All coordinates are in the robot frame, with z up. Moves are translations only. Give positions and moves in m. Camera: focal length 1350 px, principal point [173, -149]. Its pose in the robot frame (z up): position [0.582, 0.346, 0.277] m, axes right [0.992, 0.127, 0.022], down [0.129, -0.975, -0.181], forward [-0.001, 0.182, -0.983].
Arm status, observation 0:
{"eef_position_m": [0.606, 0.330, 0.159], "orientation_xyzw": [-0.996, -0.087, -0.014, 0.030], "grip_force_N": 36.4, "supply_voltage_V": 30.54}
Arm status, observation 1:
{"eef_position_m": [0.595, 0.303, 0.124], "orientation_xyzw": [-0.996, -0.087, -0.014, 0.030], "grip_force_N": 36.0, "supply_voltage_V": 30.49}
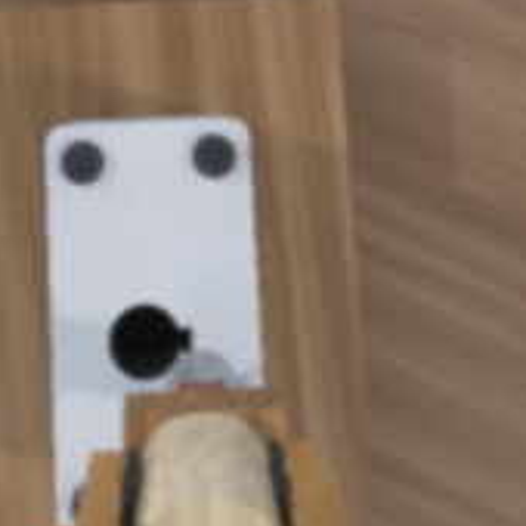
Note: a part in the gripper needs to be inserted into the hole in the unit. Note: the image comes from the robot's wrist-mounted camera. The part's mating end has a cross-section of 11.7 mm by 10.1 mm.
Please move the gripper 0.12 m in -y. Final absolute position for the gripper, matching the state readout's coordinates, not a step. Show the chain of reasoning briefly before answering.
Now at [0.595, 0.303, 0.124]
Move by [0.000, -0.120, 0.000]
x: 0.595 + 0.000 = 0.595
y: 0.303 - 0.120 = 0.183
z: 0.124 + 0.000 = 0.124
Final answer: [0.595, 0.183, 0.124]
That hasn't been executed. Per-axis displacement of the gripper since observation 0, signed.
[-0.011, -0.027, -0.035]
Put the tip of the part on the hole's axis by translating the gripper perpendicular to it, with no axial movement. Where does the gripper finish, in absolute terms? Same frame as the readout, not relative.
[0.586, 0.307, 0.124]
